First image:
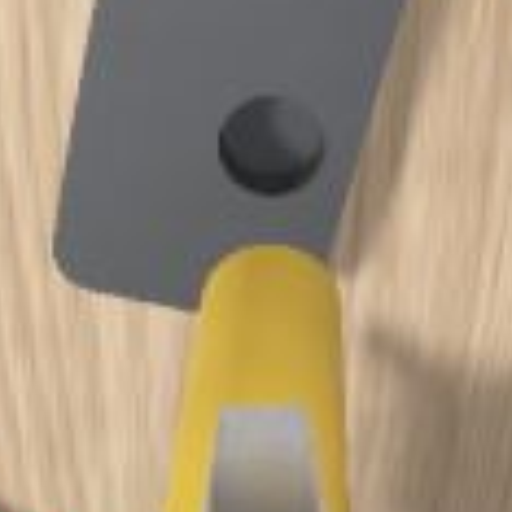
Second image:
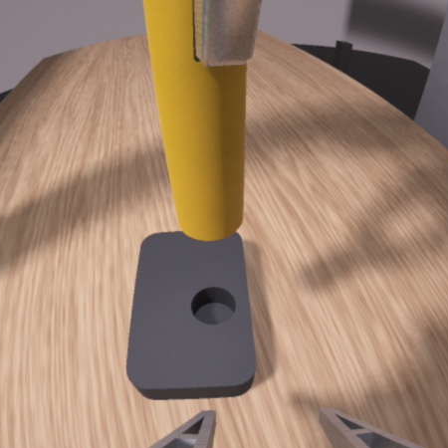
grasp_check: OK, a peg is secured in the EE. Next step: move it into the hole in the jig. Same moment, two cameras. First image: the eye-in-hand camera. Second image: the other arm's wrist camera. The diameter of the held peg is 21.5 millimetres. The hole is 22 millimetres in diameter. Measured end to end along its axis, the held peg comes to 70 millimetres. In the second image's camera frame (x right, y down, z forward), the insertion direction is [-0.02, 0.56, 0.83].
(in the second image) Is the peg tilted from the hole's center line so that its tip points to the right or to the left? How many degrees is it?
1.2° right
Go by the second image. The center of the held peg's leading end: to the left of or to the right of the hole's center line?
right
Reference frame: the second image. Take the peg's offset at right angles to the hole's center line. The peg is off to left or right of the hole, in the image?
Right
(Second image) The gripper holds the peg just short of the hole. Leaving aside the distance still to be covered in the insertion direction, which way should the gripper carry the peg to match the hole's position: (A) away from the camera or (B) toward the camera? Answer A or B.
A
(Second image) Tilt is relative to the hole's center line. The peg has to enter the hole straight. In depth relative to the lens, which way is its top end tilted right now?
Toward the lens
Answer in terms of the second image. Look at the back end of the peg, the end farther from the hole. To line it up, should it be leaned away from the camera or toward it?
Away
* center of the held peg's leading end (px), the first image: (271, 307)
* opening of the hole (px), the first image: (271, 146)
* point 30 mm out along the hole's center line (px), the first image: (271, 197)
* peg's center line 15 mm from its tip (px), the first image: (267, 357)
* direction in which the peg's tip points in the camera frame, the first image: [0.07, -0.62, 0.78]
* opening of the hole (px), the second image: (213, 305)
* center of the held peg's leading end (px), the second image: (210, 216)
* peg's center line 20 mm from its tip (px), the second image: (206, 166)
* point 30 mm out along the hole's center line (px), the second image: (210, 265)
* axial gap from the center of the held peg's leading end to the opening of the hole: 62.1 mm
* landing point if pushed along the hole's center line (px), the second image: (216, 315)
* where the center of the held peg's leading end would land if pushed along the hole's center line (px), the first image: (271, 174)
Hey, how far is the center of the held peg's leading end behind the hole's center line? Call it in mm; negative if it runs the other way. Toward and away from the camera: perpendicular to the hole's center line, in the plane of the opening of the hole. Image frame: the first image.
+6.1
